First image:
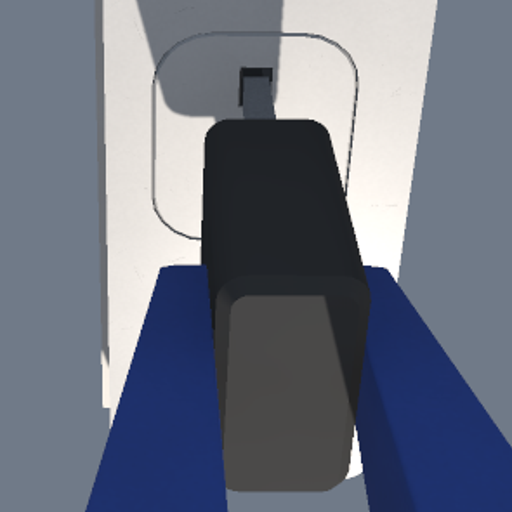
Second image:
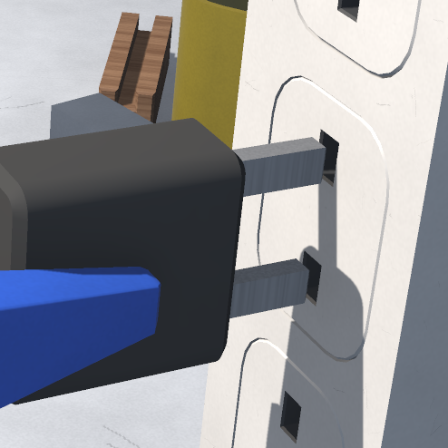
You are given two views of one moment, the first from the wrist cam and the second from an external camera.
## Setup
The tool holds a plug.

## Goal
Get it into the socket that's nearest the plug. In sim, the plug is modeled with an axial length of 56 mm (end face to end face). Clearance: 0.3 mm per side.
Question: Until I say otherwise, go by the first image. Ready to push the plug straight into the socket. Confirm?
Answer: Yes. It's lined up and straight, so push it straight in.

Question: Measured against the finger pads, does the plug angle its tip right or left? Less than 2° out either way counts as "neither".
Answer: neither
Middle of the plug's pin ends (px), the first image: (252, 147)
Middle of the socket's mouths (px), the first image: (252, 142)
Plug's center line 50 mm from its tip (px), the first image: (282, 365)
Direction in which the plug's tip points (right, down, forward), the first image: [0.00, -0.47, 0.89]
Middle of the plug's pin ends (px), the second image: (310, 221)
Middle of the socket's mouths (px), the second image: (318, 219)
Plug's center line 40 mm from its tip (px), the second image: (85, 262)
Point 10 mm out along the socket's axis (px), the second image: (264, 229)
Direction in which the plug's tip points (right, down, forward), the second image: [0.91, -0.16, 0.39]
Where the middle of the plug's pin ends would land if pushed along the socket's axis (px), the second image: (318, 219)
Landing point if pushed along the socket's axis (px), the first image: (251, 142)

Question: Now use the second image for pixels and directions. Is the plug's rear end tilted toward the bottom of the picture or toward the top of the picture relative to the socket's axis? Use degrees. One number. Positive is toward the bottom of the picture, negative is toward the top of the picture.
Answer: 0
